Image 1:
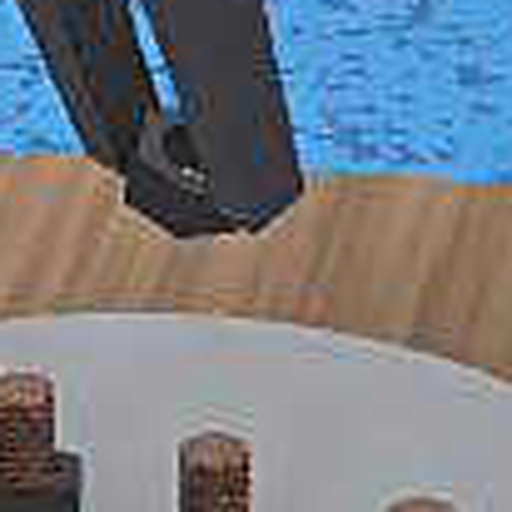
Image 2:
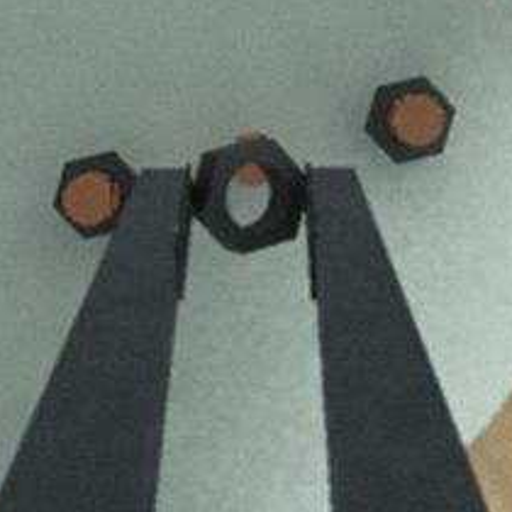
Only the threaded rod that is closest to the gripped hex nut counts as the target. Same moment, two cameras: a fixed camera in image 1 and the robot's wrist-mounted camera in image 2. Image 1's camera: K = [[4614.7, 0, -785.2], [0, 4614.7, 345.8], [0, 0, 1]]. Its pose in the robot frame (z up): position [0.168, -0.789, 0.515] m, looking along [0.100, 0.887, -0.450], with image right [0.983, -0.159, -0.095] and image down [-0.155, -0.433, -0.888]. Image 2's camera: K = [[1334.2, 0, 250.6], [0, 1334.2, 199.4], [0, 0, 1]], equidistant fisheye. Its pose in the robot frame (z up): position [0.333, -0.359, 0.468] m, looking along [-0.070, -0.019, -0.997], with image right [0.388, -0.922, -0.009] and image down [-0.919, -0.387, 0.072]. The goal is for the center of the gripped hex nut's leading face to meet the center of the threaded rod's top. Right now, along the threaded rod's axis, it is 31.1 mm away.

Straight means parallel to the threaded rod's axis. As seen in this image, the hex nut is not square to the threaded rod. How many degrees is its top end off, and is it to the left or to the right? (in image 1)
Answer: 14.8 degrees, to the right
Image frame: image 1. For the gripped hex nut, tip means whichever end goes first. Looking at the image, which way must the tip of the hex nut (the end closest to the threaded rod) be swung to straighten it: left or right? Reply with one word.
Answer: right
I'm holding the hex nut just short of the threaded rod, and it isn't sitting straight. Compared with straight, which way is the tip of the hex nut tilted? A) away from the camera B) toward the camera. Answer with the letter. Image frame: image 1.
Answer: A
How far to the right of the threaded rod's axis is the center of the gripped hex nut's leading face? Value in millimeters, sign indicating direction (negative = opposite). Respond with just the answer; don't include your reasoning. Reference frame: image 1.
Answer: -3
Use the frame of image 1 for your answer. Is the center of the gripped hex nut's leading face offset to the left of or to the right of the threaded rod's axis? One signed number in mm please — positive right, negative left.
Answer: -3
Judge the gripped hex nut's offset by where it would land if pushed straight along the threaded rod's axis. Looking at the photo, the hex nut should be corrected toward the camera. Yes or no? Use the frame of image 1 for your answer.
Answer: No
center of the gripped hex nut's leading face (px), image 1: (184, 195)
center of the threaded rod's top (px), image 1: (214, 448)
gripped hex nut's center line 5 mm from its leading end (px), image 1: (196, 162)
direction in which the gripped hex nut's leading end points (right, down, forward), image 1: [-0.11, 0.69, 0.71]
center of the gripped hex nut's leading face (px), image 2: (238, 193)
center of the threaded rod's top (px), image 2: (253, 160)
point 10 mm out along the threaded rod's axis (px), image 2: (252, 163)
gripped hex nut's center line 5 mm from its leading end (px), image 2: (253, 196)
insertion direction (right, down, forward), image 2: [0.01, -0.07, 1.00]
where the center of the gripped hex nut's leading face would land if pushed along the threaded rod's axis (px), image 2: (242, 179)
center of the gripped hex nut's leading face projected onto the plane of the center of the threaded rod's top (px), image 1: (184, 451)
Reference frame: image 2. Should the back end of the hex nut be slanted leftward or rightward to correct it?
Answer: It should be slanted leftward.
